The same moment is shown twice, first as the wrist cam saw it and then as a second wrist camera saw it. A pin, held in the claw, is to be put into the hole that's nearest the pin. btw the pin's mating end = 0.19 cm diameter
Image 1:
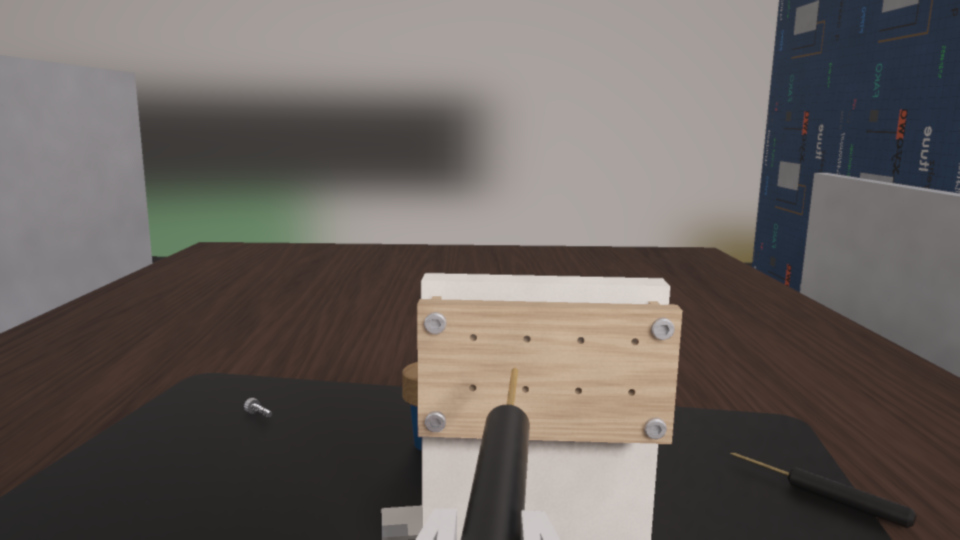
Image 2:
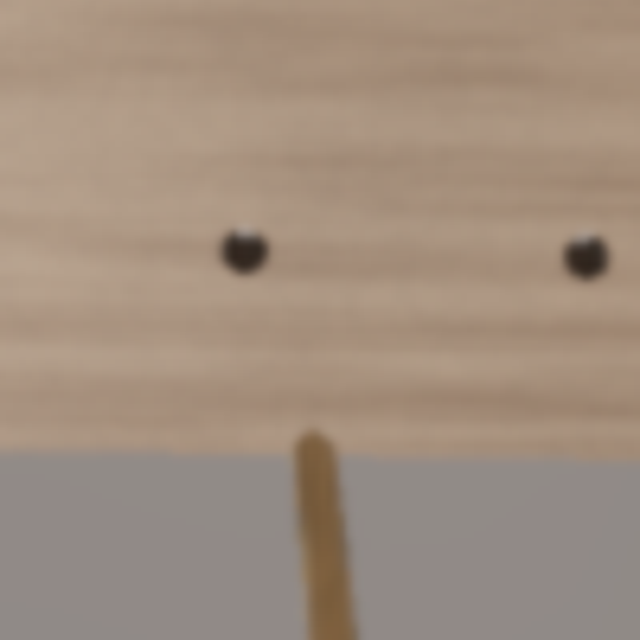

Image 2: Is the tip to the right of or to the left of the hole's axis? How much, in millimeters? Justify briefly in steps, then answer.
Tip at (311, 432), hole at (244, 251)
Gap along the axis ≈ 24.6 mm
Pushed straight in, it lands at (324, 255)
Its miss has a component of 79.9 px to the right
Scale that way ≈ 21.28 px/mm
Offset = 79.9 / 21.28 = 3.8 mm
Final answer: right, 3.8 mm
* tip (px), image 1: (515, 367)
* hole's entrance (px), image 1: (526, 339)
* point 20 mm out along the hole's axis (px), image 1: (528, 362)
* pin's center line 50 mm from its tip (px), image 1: (503, 457)
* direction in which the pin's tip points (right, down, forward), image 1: [0.10, -0.21, 0.97]
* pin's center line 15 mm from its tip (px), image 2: (325, 566)
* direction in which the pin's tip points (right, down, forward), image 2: [-0.05, -0.20, 0.98]
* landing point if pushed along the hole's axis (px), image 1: (514, 338)
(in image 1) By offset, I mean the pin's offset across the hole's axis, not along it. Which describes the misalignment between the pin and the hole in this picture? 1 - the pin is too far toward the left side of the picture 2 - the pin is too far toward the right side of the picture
1
